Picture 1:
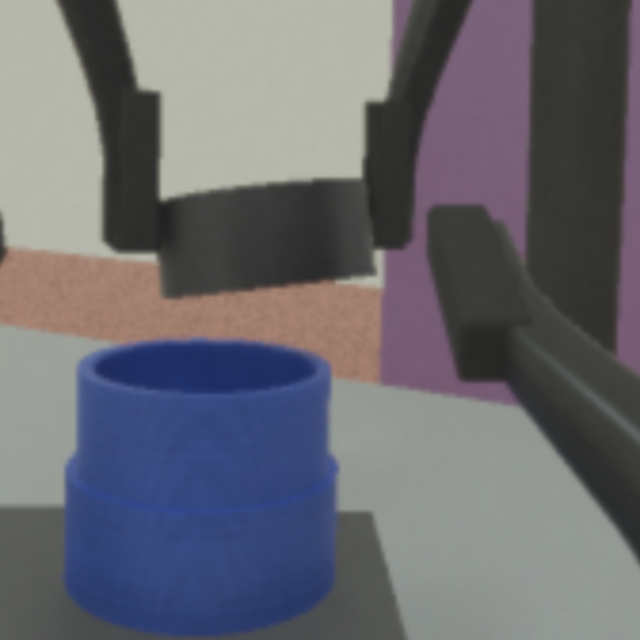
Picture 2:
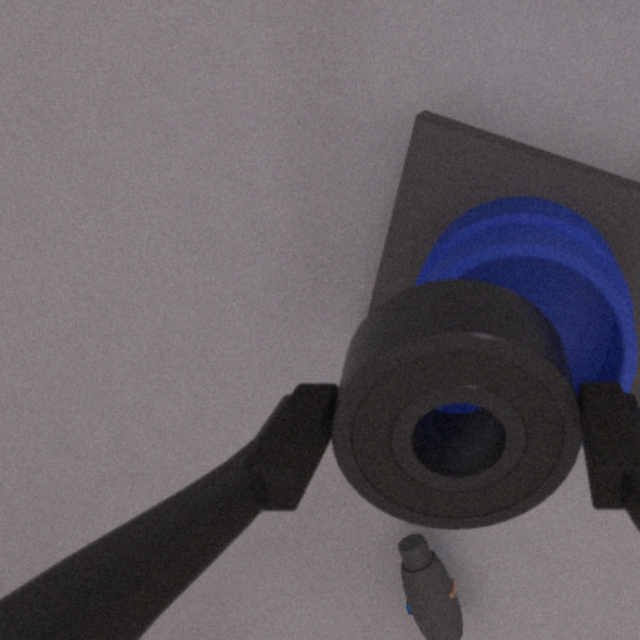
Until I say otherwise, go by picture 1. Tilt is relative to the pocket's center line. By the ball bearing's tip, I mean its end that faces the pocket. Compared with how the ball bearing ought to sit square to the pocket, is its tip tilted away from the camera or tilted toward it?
Toward it
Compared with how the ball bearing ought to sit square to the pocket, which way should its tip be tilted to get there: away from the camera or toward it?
Away from the camera
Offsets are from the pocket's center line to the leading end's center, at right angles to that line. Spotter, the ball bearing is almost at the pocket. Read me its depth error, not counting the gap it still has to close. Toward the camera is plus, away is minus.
-1.6 mm
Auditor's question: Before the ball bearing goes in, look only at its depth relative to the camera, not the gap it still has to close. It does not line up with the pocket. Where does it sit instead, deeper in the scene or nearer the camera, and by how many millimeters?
Deeper in the scene, 1.6 mm
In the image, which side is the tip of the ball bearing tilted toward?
Right
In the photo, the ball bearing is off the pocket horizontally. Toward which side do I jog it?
The left side
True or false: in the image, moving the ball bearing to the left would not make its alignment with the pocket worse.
True
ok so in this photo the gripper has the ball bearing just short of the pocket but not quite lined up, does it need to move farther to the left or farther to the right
farther to the left
